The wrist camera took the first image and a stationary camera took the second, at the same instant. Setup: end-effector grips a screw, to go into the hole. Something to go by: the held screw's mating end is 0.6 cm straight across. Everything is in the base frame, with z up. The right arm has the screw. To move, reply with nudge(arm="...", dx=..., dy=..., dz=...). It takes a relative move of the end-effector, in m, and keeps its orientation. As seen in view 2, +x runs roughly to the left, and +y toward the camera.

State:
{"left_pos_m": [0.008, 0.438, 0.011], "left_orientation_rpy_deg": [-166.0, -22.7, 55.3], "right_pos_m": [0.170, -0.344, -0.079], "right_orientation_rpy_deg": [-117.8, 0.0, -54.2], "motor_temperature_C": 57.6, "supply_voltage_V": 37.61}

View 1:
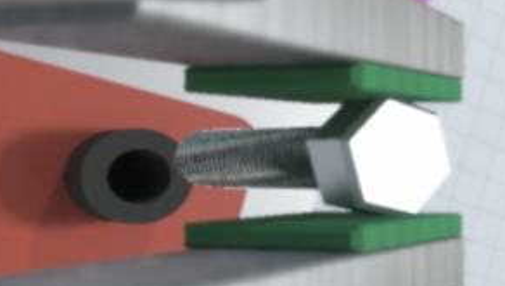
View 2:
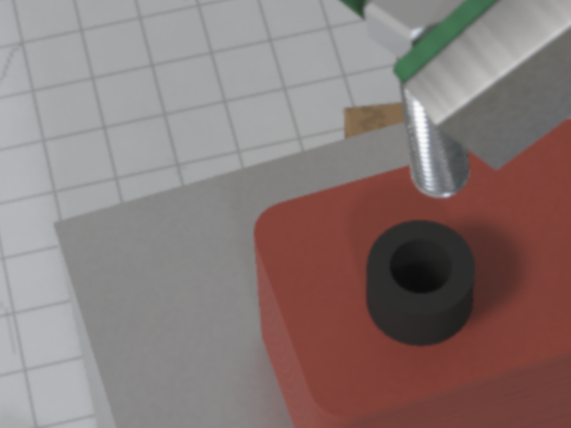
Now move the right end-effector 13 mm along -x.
nudge(arm="right", dx=-0.013, dy=0.000, dz=0.000)

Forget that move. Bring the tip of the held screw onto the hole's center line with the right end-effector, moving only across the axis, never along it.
nudge(arm="right", dx=0.002, dy=-0.002, dz=0.000)
